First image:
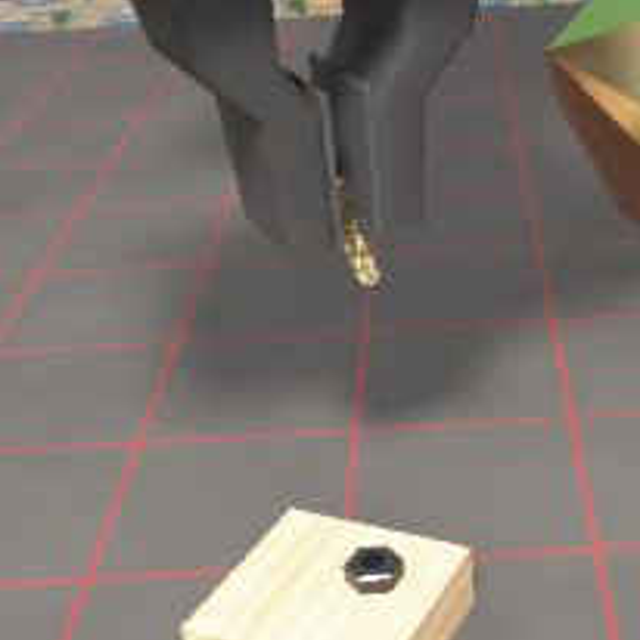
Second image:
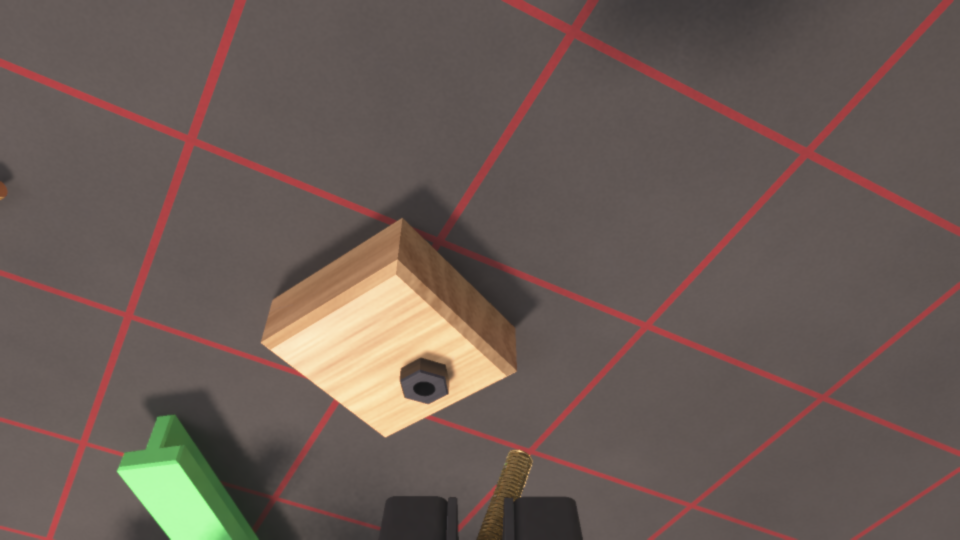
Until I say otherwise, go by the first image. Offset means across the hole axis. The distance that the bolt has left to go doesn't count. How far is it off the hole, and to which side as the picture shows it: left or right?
5.4 mm to the right
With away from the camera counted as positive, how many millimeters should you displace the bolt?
-34.0 mm
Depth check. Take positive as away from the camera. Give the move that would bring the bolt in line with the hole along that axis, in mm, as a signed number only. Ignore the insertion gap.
-34.0
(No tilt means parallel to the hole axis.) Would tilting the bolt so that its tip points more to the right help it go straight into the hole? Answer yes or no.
no
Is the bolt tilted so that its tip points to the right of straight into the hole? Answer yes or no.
yes
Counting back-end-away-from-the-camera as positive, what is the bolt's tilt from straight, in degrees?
-10 degrees
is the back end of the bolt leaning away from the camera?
no
